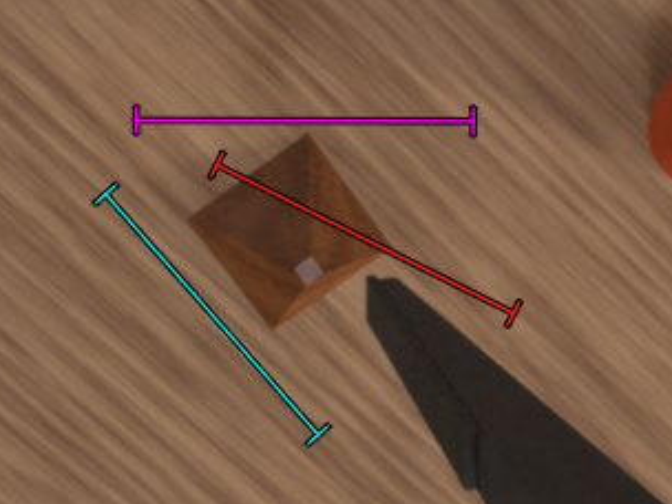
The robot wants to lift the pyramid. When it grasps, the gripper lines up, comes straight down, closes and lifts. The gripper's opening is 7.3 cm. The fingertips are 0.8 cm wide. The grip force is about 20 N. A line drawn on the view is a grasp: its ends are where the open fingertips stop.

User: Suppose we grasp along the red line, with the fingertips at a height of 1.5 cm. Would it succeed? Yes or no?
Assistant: No
